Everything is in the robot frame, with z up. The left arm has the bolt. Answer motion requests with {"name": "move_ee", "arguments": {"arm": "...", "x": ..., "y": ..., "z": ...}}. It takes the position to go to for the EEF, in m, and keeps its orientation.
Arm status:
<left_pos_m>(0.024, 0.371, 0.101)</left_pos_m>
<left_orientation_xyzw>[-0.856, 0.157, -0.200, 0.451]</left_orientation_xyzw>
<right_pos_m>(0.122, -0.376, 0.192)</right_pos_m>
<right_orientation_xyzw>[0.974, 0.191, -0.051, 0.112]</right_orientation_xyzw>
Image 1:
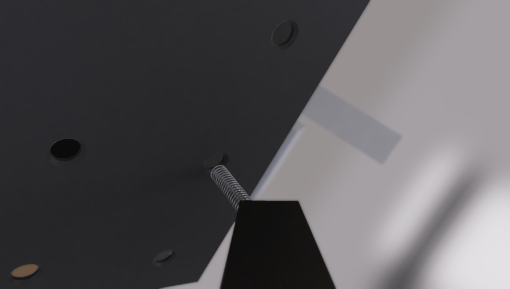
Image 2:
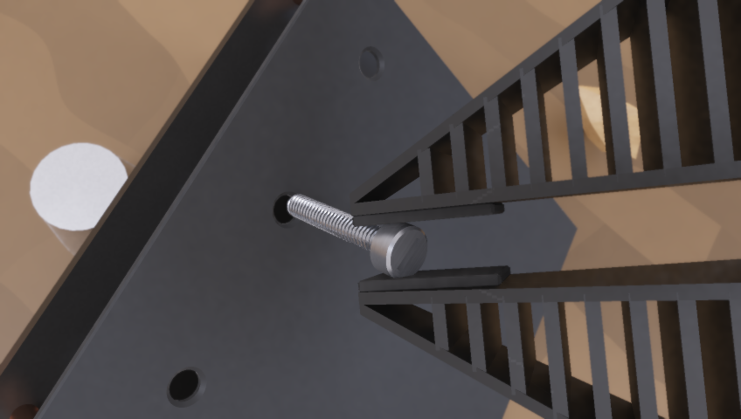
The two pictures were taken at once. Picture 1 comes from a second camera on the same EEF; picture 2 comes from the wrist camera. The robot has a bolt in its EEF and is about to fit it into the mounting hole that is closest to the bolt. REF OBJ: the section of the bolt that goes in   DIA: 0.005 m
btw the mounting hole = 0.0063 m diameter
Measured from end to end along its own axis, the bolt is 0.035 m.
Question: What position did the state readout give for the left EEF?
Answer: (0.024, 0.371, 0.101)

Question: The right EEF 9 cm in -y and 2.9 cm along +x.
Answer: {"name": "move_ee", "arguments": {"arm": "right", "x": 0.151, "y": -0.466, "z": 0.192}}
